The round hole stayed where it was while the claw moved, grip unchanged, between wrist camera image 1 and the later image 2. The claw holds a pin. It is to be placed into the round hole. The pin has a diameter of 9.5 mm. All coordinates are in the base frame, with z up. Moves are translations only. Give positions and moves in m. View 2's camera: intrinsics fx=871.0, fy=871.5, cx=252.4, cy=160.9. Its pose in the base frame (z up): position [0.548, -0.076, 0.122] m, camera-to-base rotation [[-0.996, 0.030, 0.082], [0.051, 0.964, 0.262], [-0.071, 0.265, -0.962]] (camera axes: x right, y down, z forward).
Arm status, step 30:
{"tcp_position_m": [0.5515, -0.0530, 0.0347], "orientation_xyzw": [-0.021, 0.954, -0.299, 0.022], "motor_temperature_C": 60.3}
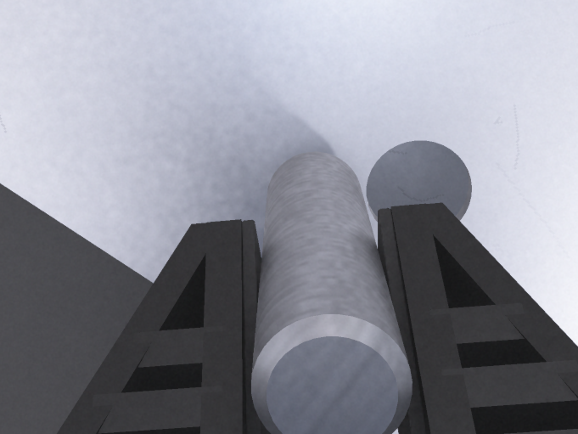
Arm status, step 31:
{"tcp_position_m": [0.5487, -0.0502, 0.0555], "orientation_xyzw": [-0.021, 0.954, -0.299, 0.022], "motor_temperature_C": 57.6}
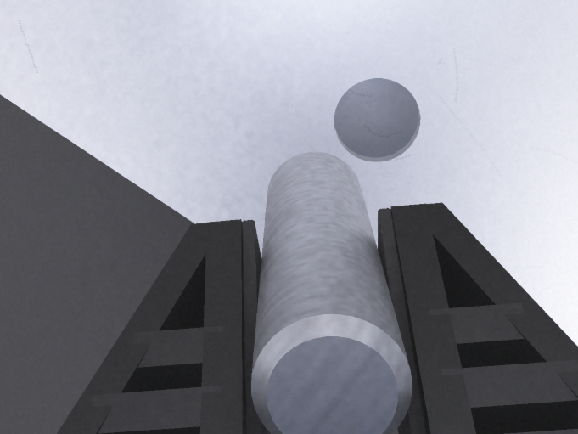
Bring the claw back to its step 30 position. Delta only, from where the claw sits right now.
[0.0028, -0.0028, -0.0208]
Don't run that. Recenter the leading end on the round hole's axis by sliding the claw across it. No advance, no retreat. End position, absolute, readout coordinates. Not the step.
[0.5409, -0.0525, 0.0555]
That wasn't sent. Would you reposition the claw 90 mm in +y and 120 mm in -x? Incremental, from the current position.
[-0.1200, 0.0900, 0.0000]
